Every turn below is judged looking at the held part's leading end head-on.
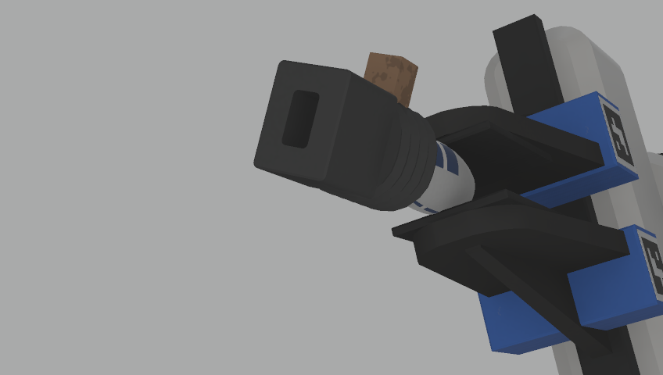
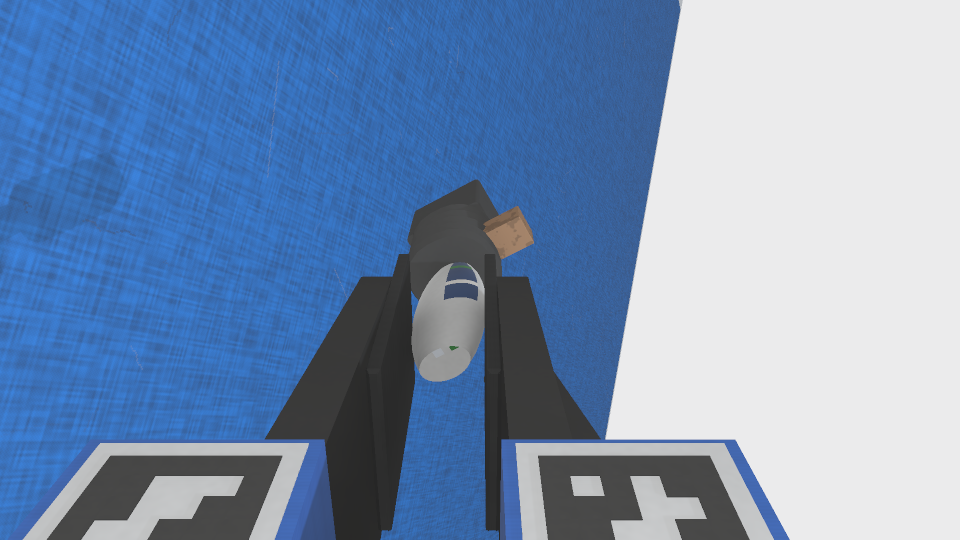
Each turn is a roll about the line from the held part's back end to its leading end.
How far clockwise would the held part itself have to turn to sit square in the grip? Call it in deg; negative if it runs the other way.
-29

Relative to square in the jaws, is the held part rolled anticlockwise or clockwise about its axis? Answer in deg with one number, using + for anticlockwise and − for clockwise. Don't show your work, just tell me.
-29
